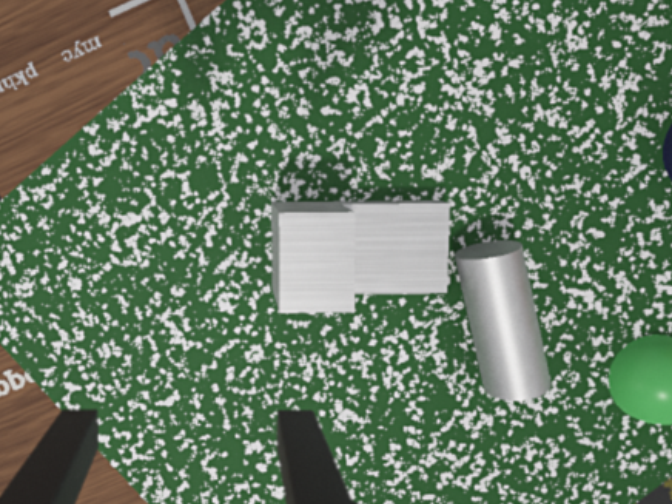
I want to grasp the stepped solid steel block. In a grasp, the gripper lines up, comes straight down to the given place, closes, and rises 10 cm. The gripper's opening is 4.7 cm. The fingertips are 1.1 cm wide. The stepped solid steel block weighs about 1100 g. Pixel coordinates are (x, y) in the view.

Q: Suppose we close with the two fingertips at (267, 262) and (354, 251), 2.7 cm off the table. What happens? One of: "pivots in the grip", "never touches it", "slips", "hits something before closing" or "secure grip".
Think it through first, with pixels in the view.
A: Way in: clear.
The fingers overlap it by 2.4 cm from their tips.
Width at the pads: 3.8 cm
Once gripped, the pads press on it about 5° from head-on.
Weight: about 1100 g
Center of mass: (337, 250), 1.5 cm horizontally from the middle of where it's gripped
The pads can hold that.
Answer: secure grip
